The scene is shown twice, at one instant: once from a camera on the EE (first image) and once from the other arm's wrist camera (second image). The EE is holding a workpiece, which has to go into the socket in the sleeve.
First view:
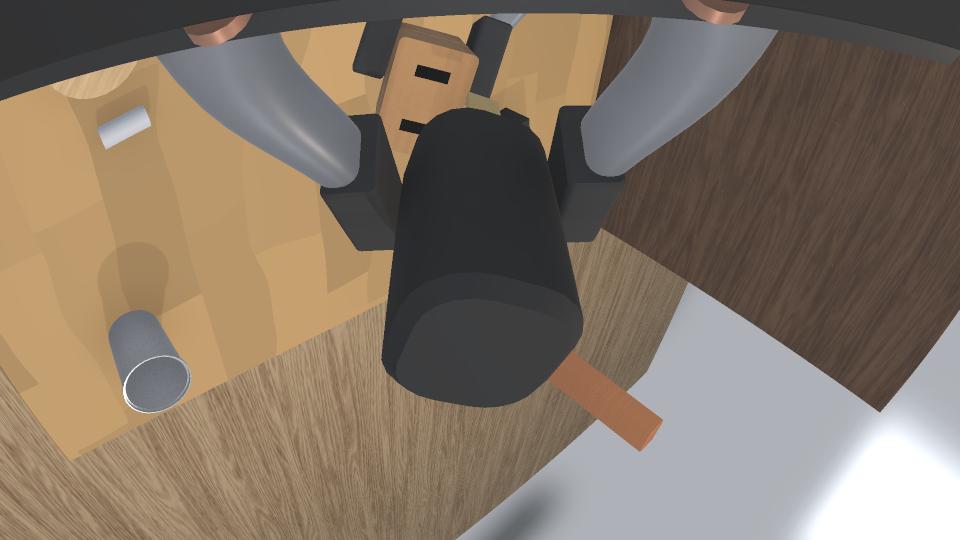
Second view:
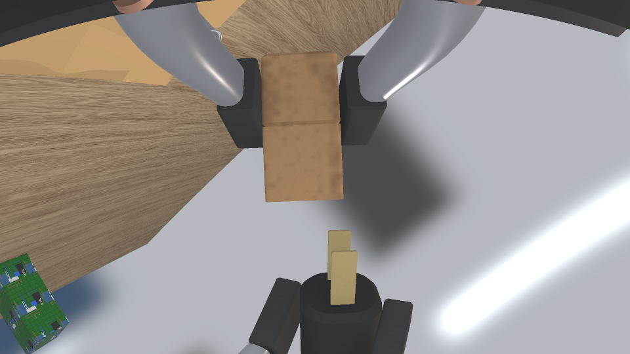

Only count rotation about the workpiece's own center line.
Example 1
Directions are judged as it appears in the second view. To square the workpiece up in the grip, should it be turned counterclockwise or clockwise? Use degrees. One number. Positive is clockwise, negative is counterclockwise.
+23

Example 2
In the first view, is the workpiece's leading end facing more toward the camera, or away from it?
away
